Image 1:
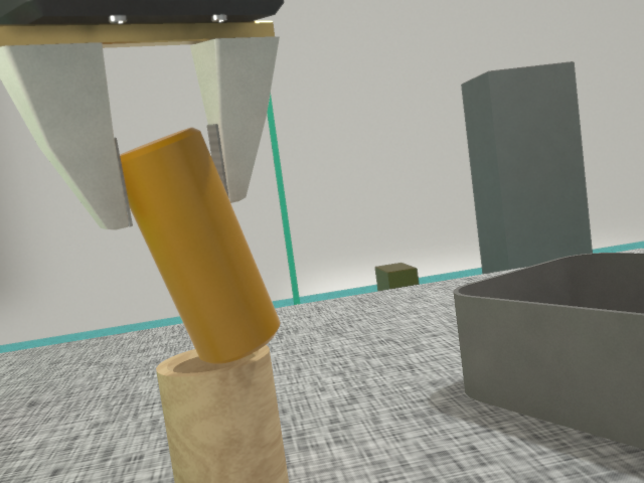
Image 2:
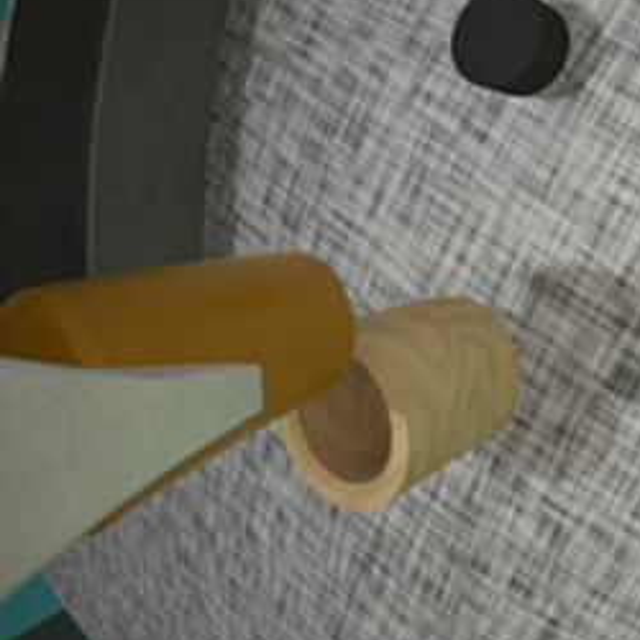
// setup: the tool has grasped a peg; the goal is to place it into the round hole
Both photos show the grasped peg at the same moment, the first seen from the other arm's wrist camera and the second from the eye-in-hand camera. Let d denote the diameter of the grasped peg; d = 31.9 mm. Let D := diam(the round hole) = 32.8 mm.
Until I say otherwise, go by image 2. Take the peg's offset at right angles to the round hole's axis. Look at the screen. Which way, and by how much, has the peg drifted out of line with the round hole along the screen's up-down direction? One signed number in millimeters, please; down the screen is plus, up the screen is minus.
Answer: -23.3 mm

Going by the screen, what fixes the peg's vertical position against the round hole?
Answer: Bring it lower

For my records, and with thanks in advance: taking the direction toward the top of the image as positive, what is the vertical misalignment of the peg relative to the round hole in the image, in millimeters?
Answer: +23.3 mm

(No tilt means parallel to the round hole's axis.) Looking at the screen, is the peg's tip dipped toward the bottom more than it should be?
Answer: No

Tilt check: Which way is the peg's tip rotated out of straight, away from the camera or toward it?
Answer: The tip is rotated 16° away from the camera.

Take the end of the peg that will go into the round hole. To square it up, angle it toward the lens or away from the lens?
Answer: Toward the lens

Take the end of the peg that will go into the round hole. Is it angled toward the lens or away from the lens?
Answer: Away from the lens

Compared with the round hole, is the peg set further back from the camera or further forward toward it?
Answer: Further forward

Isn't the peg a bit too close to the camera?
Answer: Yes
